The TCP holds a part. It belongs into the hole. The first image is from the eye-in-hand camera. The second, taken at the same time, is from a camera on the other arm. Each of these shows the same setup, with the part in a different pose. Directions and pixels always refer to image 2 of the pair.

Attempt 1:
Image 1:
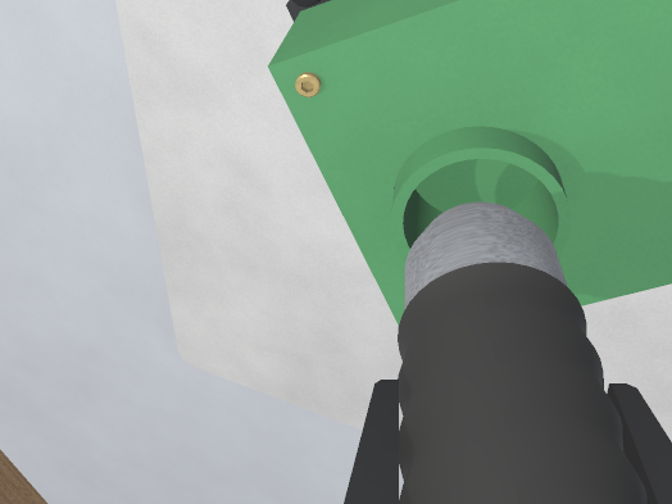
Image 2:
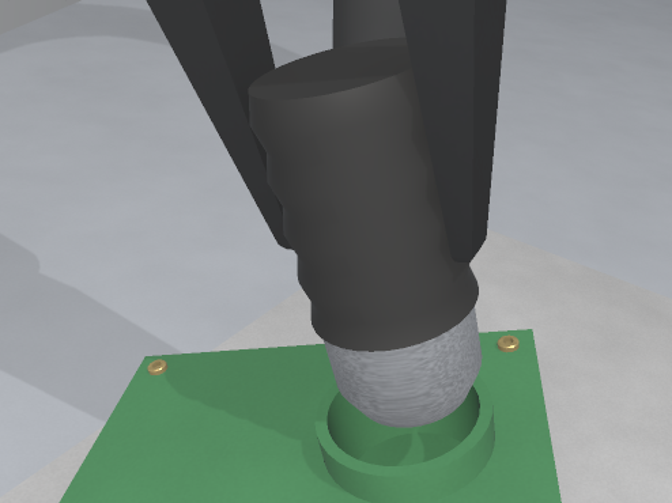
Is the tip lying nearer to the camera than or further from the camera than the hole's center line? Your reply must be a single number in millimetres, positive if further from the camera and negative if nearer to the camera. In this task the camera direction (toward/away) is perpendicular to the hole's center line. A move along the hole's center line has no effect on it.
+4
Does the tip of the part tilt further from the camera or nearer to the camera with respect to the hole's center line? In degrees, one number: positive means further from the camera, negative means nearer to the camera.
-1

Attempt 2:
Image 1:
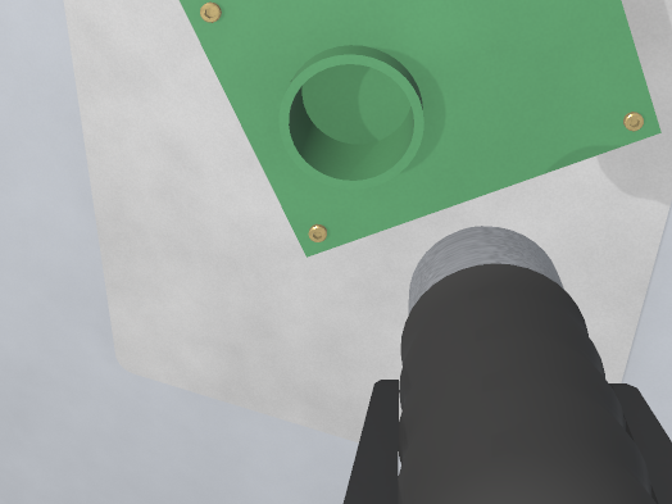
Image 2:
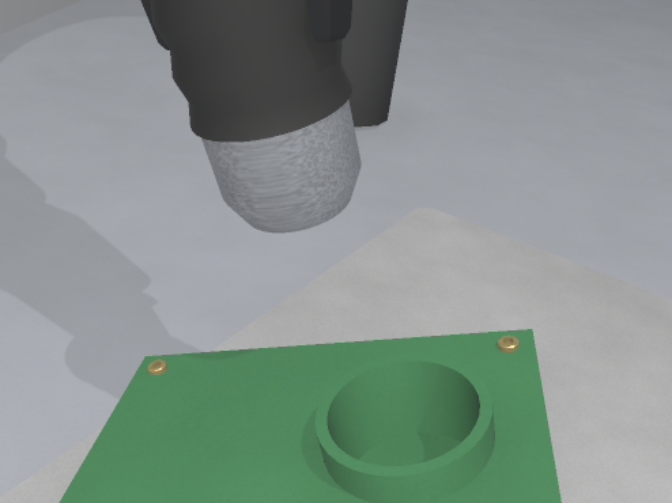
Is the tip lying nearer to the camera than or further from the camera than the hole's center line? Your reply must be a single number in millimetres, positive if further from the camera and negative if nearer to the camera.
+29
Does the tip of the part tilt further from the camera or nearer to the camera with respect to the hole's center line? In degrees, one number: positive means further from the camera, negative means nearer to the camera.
+5

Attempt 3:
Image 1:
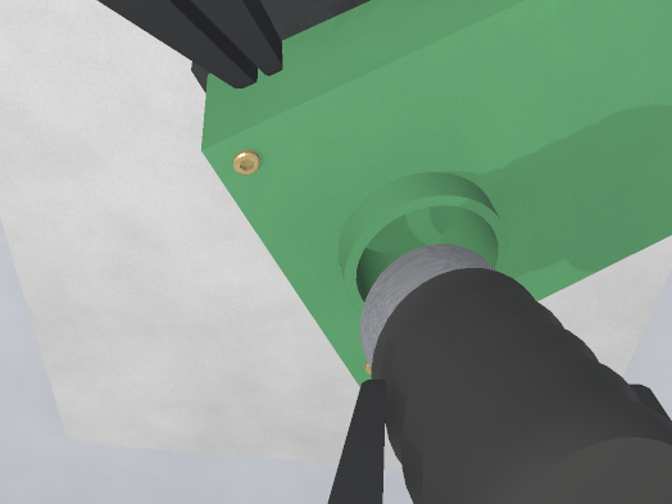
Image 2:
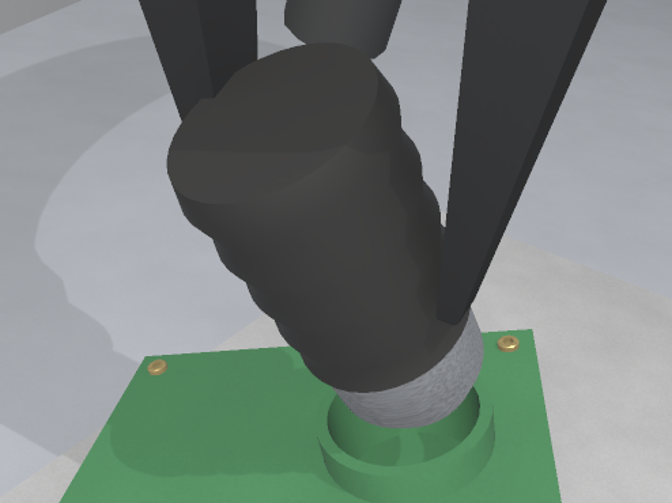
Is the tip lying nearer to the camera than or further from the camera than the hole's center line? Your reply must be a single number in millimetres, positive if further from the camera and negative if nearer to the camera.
+2
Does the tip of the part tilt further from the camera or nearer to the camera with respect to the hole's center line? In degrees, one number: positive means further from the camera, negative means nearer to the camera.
+17
